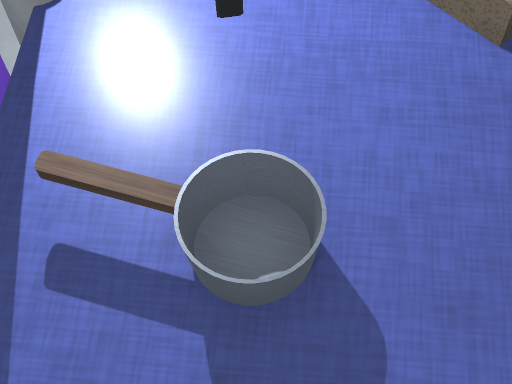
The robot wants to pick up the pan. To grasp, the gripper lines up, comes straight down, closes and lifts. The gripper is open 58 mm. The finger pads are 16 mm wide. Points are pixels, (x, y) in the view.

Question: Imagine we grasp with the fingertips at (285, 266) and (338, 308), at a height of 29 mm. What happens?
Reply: It's held firmly, and lifts cleanly.
